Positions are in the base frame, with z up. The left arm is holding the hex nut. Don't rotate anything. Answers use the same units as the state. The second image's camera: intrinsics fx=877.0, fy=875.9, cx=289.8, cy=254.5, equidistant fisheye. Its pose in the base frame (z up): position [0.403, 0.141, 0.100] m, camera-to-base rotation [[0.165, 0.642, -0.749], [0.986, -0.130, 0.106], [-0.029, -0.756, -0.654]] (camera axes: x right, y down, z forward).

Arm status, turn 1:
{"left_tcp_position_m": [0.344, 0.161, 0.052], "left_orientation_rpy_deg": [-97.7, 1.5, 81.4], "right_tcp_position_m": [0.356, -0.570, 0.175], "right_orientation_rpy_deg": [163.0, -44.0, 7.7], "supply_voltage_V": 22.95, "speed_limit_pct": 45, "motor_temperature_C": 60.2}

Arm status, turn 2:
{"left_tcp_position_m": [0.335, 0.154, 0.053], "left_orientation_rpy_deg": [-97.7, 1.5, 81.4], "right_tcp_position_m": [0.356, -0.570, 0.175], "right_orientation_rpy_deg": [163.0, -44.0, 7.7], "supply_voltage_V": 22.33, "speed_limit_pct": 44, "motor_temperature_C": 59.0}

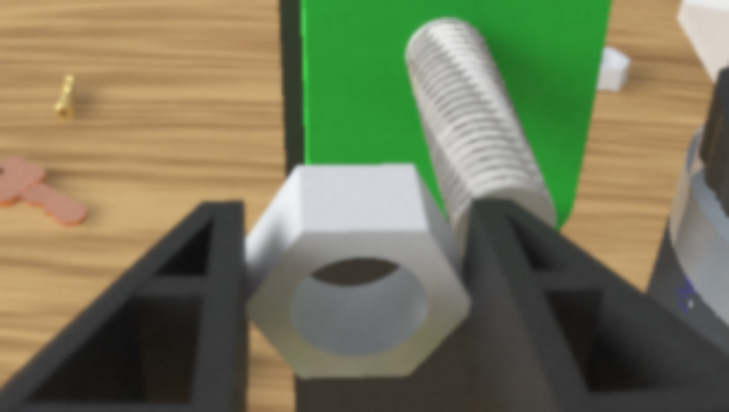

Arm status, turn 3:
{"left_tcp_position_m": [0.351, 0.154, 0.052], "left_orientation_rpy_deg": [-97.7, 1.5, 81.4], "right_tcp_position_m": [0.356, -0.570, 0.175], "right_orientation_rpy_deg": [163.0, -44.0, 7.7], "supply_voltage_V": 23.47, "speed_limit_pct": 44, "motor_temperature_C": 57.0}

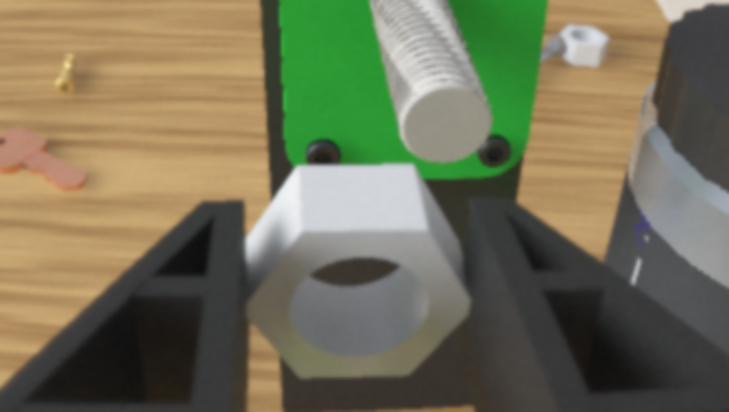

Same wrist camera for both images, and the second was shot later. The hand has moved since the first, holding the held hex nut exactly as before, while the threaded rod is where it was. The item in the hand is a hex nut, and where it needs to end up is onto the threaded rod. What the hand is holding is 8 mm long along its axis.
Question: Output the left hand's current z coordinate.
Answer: 0.052 m
